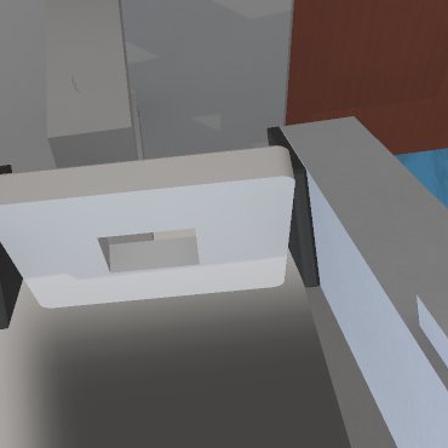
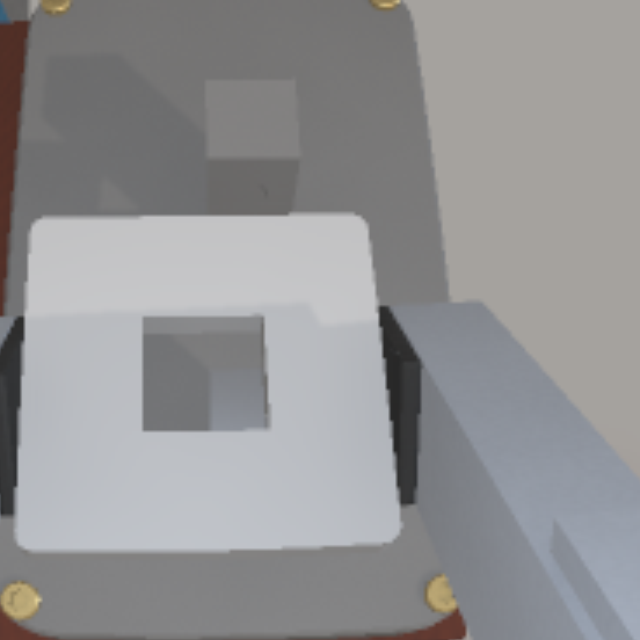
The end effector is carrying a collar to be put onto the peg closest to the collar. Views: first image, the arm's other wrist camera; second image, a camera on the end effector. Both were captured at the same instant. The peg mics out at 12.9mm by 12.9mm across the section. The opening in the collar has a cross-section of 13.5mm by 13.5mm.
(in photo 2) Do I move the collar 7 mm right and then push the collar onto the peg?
Not yet. Tilt the collar's rear end 2 degrees left and 5 degrees toward the bottom of the picture, pivoting on its leading end. Then make that move, and slide it straight on.
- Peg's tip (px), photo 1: (95,156)
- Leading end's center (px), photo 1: (148,222)
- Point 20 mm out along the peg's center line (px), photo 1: (102,276)
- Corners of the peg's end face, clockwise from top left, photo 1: (47,138), (131,126), (139,172), (61,182)
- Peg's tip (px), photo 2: (262,418)
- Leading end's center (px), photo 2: (203,387)
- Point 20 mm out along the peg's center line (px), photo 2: (270,370)
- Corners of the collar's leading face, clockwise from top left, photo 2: (35,235), (360,232), (394,551), (19,559)
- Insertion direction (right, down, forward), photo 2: [0.02, 0.49, 0.87]
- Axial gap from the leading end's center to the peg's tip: 12 mm
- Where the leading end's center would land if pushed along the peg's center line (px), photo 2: (204,415)
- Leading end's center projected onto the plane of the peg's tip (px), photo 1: (140,151)
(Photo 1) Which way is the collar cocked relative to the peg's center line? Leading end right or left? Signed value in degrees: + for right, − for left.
2
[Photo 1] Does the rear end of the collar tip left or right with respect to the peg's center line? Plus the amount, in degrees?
2 degrees left
